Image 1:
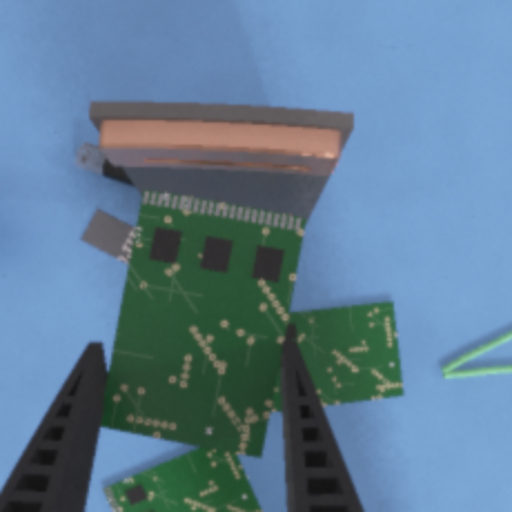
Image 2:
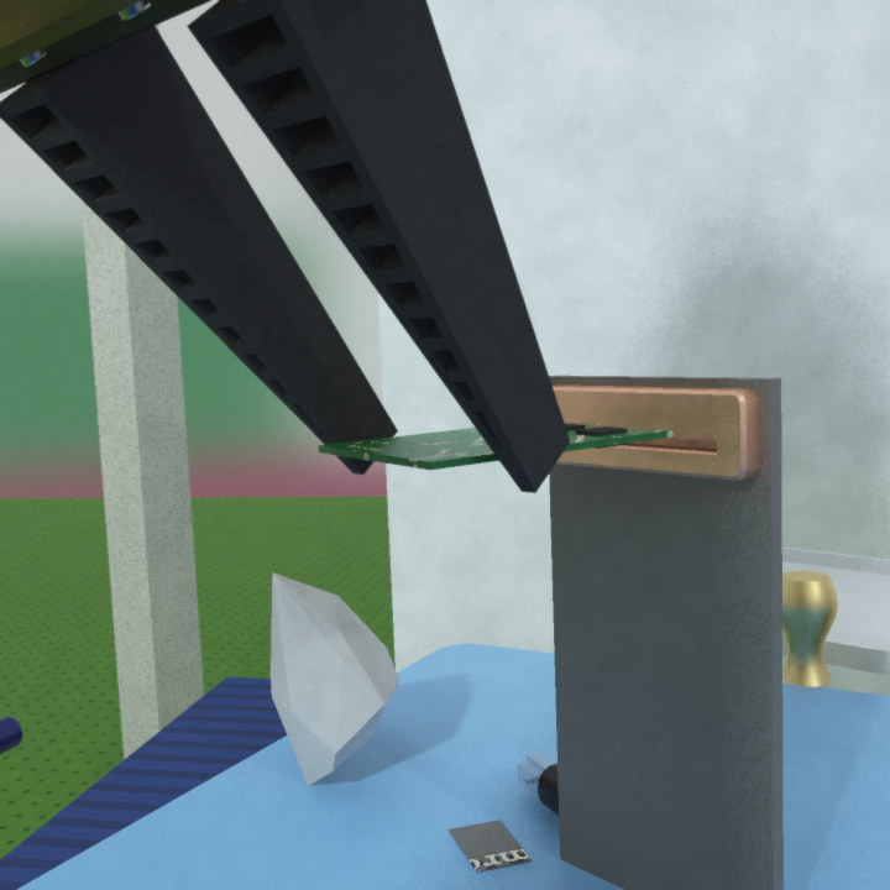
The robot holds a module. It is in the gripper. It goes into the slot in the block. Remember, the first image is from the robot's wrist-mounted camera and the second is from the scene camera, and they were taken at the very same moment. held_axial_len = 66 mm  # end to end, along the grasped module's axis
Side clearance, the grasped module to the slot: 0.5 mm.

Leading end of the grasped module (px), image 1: (224, 203)
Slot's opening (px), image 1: (226, 163)
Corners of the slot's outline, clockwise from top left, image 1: (145, 159), (308, 167), (308, 169), (146, 161)
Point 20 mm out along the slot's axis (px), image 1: (222, 232)
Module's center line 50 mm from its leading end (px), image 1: (190, 384)
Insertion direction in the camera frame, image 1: [0.06, -1.00, -0.04]
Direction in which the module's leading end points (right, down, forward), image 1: [0.18, -0.98, -0.05]
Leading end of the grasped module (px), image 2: (604, 427)
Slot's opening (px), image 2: (636, 441)
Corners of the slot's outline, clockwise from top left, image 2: (567, 432), (714, 441), (714, 452), (567, 441)
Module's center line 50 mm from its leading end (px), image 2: (433, 448)
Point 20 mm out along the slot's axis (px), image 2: (584, 450)
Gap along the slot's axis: 13 mm
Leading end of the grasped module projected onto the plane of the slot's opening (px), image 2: (637, 422)
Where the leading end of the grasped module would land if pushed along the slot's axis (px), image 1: (227, 158)

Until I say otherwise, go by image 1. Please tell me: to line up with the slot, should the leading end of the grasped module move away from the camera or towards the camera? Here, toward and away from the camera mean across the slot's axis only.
Away

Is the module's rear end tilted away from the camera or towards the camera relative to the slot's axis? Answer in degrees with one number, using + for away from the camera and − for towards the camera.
0.6

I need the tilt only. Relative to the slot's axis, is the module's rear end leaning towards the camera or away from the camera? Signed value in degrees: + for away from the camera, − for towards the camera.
0.6

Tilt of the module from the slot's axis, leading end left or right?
Right
